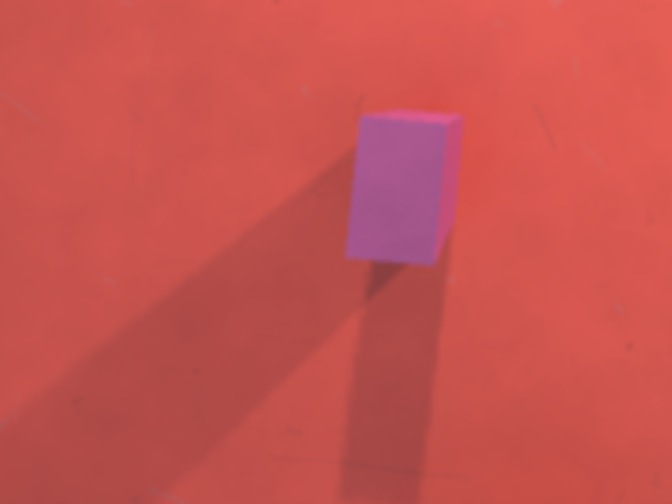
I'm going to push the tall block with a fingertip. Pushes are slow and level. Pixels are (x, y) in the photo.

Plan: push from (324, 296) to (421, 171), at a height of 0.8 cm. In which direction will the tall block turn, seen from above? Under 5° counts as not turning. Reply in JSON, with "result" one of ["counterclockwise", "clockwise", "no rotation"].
{"result": "no rotation"}
